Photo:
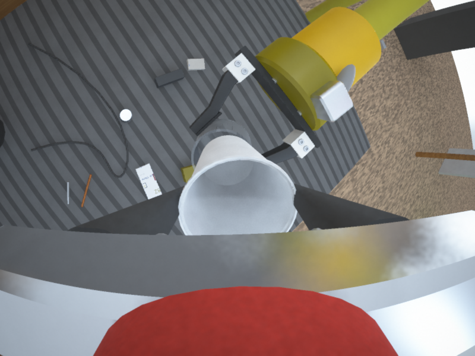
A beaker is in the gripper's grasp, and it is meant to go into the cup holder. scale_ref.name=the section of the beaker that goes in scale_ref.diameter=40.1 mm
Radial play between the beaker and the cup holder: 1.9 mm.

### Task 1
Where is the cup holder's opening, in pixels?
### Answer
x=222, y=159
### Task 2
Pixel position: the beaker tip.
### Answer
x=227, y=161
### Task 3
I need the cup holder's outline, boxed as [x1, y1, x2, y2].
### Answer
[193, 131, 251, 184]
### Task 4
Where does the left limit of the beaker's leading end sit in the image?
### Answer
x=200, y=160
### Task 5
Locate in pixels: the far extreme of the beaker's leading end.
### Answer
x=225, y=185
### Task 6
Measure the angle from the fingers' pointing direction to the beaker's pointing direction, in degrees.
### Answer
17
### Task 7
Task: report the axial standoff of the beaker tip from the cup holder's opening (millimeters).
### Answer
6.3
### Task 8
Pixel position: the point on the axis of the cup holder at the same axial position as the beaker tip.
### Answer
x=221, y=162
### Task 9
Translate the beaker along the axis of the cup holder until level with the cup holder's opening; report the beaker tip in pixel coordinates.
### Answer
x=227, y=158
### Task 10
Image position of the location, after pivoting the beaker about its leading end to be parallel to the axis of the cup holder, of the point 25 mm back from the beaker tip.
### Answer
x=226, y=176
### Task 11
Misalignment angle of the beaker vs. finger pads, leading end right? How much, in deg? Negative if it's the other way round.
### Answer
-6
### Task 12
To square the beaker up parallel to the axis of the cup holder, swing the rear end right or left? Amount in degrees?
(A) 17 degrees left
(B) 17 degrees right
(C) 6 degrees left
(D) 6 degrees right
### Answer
C
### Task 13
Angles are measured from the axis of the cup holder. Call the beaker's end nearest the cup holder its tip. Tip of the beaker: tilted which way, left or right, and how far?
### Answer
6° to the left
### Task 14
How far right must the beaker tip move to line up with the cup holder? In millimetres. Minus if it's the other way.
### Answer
-4.1
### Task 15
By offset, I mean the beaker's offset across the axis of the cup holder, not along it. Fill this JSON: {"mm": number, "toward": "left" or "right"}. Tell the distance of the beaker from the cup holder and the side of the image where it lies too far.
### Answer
{"mm": 4.1, "toward": "right"}
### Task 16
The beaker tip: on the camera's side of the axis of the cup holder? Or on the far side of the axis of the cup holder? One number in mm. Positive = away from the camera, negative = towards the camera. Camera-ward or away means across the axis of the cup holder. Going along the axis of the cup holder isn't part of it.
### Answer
-1.1
